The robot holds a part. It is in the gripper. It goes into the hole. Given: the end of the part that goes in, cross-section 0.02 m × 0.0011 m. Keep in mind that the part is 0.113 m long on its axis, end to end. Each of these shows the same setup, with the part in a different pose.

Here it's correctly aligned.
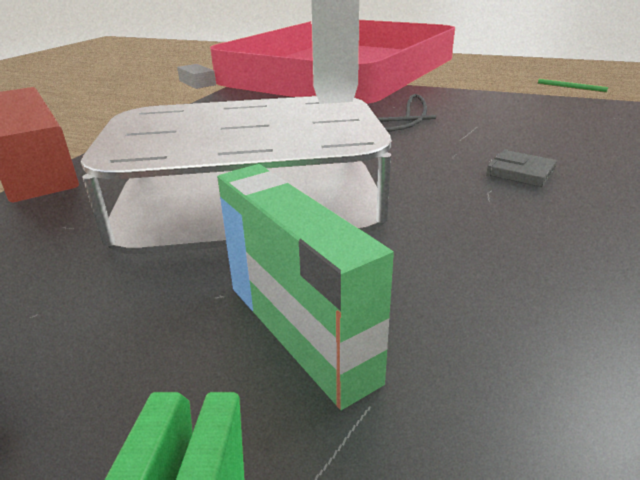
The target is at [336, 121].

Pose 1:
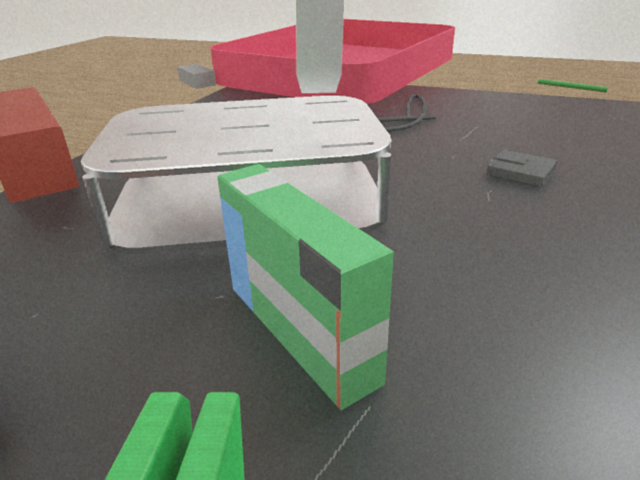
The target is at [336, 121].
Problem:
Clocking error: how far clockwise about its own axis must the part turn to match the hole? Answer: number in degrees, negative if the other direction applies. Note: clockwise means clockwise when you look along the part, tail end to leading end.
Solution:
0
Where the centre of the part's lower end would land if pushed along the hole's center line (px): [319, 121]

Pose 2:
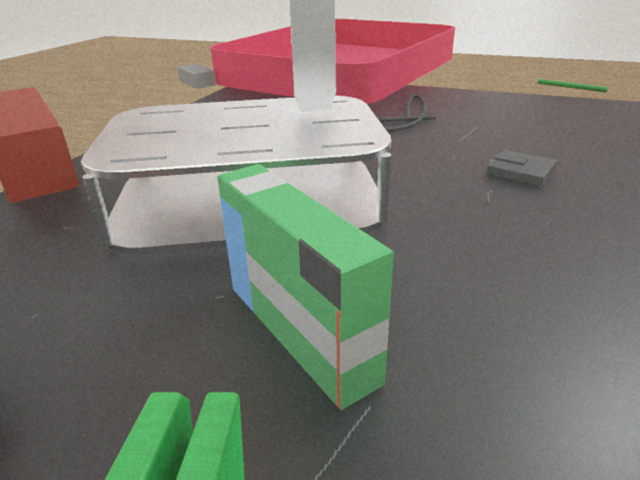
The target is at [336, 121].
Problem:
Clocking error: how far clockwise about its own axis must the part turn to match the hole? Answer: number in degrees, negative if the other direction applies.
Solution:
+5
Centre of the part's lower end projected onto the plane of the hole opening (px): [315, 113]
